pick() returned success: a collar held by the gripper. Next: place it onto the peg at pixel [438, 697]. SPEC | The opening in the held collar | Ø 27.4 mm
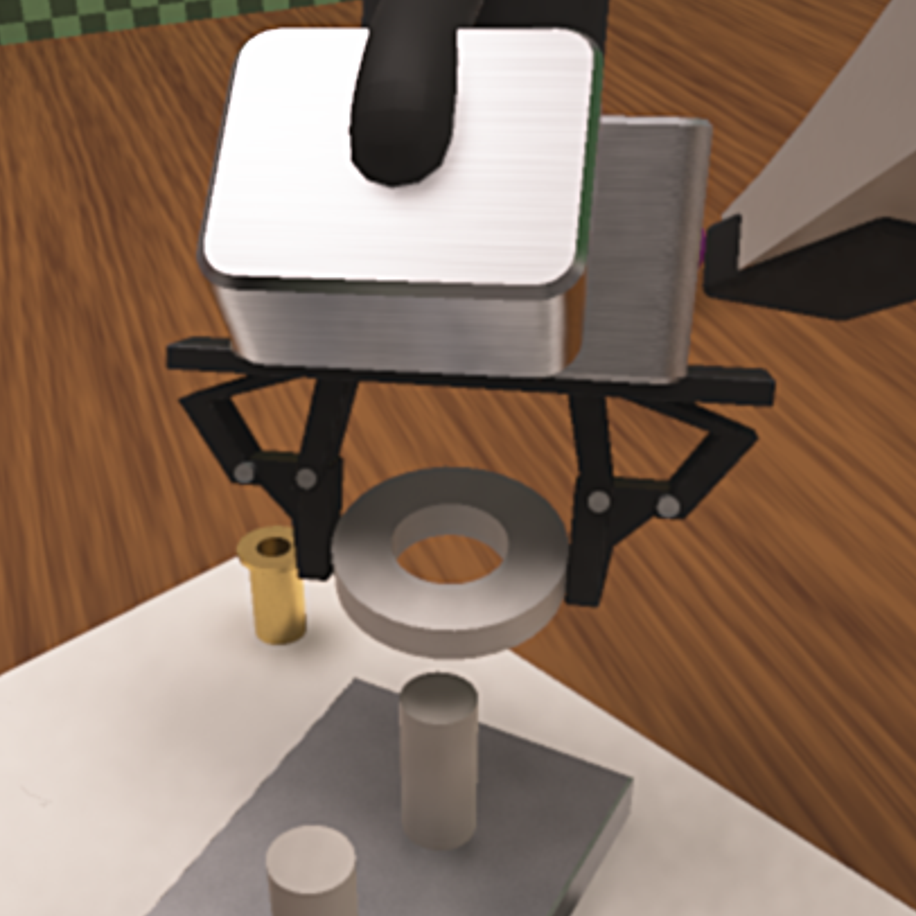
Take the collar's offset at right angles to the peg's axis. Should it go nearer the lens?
Yes
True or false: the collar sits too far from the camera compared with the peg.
True
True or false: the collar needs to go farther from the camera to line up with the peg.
False
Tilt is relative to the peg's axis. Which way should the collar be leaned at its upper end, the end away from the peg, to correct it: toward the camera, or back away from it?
Back away from it
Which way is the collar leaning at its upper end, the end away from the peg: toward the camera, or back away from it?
Toward the camera
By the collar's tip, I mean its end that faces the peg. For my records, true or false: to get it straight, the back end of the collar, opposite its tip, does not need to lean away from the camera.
False
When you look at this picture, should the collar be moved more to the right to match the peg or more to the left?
left
